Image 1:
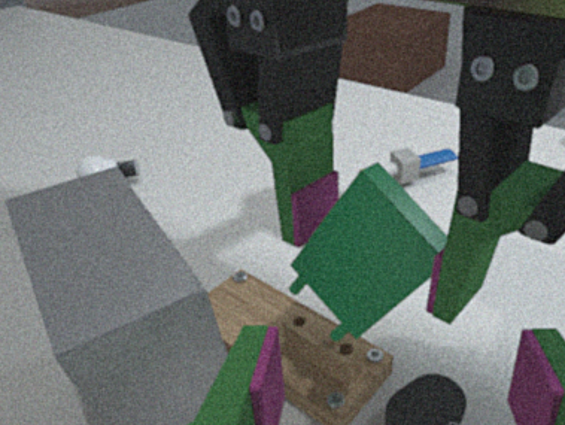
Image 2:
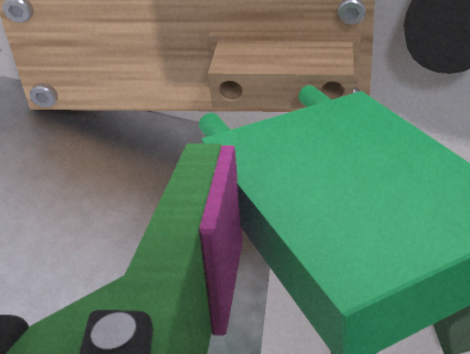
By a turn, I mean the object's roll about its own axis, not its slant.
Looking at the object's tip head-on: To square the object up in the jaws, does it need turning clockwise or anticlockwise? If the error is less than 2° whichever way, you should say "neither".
Anticlockwise
